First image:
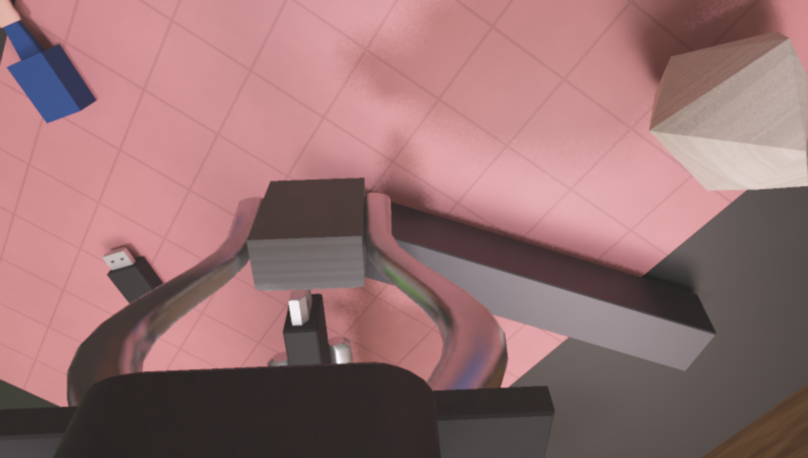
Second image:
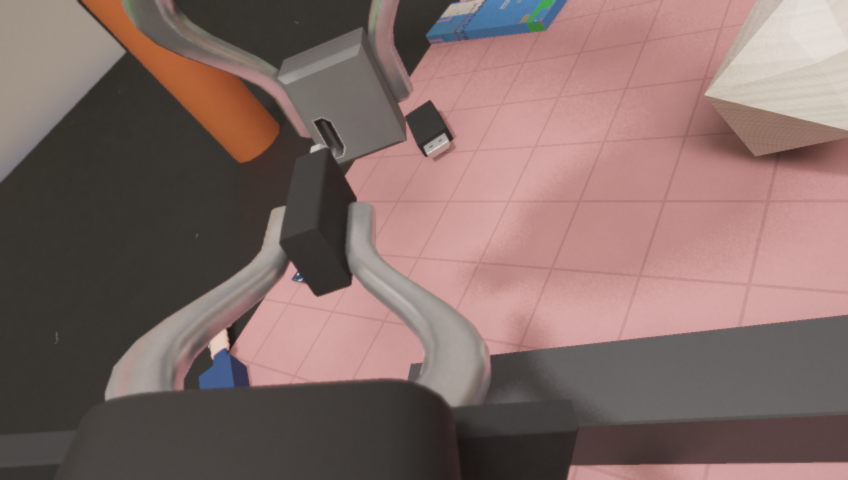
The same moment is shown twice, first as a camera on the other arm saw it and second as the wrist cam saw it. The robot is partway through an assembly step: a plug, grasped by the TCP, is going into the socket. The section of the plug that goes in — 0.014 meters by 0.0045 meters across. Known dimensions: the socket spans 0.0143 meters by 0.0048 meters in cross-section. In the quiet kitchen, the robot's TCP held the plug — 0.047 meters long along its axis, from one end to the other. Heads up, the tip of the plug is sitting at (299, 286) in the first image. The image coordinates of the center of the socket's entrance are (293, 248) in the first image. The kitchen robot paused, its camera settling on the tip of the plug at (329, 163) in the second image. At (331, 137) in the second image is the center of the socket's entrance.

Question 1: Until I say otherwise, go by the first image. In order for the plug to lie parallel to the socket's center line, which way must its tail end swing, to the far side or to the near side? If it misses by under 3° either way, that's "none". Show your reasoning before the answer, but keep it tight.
Leading end at (299, 286)
20 mm back along its center line: (307, 339)
If it were straight, that would be at (306, 339)
The difference has a component of 0.7 px to the near side
At about 2.04 px/mm, that's 0.7 / 2.04 = 0.3 mm
Its tail end leans asin(0.3 / 20) = 1° that way, so its leading end points to the far side
Answer: none
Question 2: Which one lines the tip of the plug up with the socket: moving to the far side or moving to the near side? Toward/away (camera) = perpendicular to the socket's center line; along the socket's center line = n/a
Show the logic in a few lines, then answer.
The first image: leading end at (299, 286), socket at (293, 248)
The second image: leading end at (329, 163), socket at (331, 137)
Let g be the gap along the axis, d the offset away from the first image's camera, and s the offset to the right in the first image
s ≈ 0.4 mm
In the first image it looks 11.5 mm out along the axis: 0.87 g - 0.5 d = 11.5
In the second image it looks 7.4 mm out along the axis: 0.49 g + 0.8 d - 0.35 s = 7.4
Solving: g = 13.8 mm, d = 1.0 mm
Answer: Near side
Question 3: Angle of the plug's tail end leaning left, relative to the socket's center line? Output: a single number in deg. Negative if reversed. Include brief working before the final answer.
Leading end at (299, 286)
20 mm back along its center line: (307, 339)
If it were straight, that would be at (306, 339)
The difference has a component of 1.2 px right
At about 3.26 px/mm, that's 1.2 / 3.26 = 0.4 mm
Its tail end leans asin(0.4 / 20) = 1° that way, so its leading end points left
Answer: -1
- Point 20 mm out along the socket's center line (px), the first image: (300, 305)
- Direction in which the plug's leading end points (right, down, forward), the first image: [-0.04, -0.88, -0.47]
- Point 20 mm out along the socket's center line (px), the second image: (325, 172)
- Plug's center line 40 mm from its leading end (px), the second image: (318, 246)
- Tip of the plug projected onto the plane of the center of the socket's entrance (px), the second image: (333, 140)
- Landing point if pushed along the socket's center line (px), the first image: (294, 246)
